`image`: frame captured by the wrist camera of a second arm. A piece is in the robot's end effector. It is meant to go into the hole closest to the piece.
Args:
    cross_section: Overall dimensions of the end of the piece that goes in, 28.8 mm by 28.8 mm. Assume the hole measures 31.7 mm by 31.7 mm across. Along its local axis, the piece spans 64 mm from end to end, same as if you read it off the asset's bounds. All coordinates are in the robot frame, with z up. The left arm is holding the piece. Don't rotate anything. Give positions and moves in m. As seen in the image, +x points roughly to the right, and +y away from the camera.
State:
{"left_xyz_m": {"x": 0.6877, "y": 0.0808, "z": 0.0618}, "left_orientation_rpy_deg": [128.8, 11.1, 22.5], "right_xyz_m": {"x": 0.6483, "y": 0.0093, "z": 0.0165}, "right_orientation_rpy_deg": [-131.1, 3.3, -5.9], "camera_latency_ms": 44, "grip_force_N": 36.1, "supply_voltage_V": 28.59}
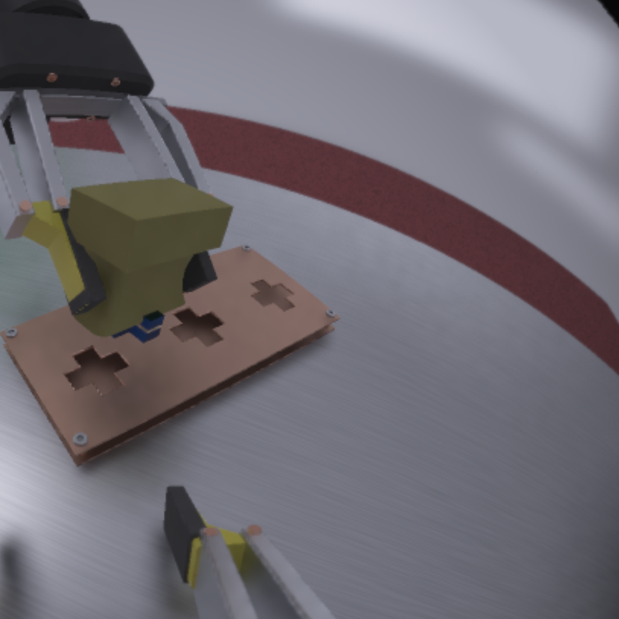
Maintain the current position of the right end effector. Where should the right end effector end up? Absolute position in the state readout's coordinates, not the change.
{"x": 0.6483, "y": 0.0093, "z": 0.0165}

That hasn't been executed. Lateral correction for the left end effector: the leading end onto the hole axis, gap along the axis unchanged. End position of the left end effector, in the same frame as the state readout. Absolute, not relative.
{"x": 0.6719, "y": 0.0815, "z": 0.0618}
